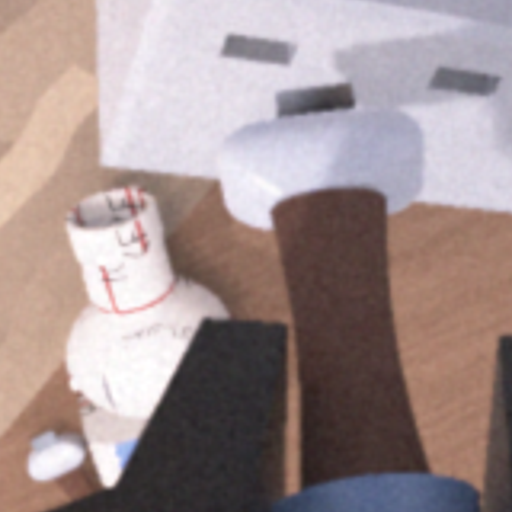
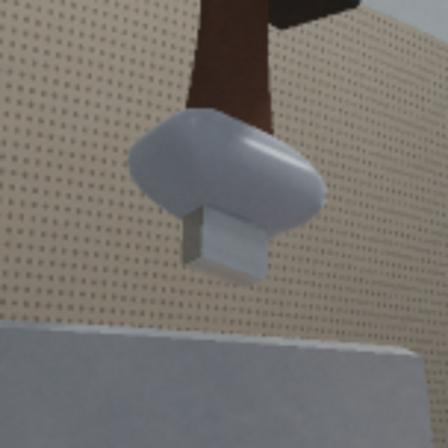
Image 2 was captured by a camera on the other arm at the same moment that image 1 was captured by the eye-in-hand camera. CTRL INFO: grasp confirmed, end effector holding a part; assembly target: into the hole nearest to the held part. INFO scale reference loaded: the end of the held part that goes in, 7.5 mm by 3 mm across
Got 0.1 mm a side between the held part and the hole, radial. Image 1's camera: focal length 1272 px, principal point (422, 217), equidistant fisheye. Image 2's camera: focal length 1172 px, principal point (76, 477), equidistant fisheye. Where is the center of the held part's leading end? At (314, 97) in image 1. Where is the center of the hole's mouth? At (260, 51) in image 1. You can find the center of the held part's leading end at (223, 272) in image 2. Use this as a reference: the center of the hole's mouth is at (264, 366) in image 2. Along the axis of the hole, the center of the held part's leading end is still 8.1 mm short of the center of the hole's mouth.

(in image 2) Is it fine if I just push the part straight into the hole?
Not yet. Tilt the part's back end 6° to the left and 3° away from the viewer, pivoting on its leading end. Roll it 23° clockwise, as seen from its back end. Shift the part 3.1 mm to the right and 3.3 mm away from the viewer. Then slide it straight in.
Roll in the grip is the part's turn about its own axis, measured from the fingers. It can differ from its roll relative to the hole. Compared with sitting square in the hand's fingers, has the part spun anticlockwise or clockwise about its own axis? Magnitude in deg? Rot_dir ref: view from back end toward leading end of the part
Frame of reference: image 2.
anticlockwise, 5°
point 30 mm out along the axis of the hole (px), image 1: (298, 289)
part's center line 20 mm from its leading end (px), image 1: (333, 246)
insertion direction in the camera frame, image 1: [-0.19, -0.77, 0.60]
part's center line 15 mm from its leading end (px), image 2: (230, 132)
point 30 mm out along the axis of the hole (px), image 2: (242, 97)
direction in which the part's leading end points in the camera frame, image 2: [-0.09, 0.97, -0.24]
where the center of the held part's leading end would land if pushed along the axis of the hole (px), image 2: (228, 354)
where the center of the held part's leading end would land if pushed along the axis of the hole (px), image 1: (303, 41)
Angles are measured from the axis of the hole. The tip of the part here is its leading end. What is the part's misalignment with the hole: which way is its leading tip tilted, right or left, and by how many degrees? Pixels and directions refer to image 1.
Right, 3 degrees
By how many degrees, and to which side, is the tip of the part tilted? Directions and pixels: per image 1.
3° to the right
